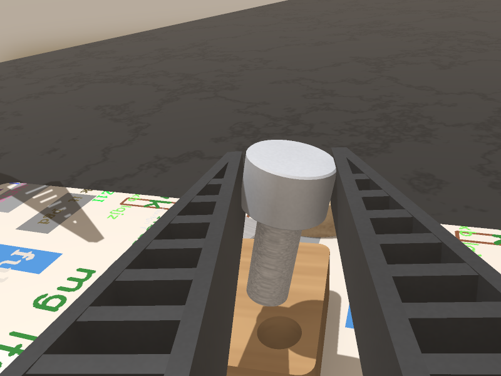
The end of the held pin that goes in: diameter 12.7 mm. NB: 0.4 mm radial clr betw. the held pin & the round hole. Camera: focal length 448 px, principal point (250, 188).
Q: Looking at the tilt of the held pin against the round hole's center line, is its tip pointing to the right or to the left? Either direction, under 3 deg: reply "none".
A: Left

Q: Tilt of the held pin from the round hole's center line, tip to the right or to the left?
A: Left

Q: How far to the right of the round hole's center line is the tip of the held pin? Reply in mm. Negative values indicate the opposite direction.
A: -2.9

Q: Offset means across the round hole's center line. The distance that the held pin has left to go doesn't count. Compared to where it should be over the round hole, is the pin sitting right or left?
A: left

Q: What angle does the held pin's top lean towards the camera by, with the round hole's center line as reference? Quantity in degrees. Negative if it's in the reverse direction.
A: +1

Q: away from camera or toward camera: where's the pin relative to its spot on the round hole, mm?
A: away from camera, 6.2 mm

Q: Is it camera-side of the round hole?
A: No.
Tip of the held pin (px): (267, 291)
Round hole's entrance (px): (279, 332)
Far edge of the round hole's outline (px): (278, 316)
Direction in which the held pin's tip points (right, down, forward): [-0.13, 0.88, 0.46]
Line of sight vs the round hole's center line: 45 deg
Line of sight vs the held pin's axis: 50 deg
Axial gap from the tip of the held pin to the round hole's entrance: 10.3 mm
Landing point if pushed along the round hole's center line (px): (268, 317)
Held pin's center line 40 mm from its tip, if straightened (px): (259, 171)
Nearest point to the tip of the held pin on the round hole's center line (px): (277, 305)
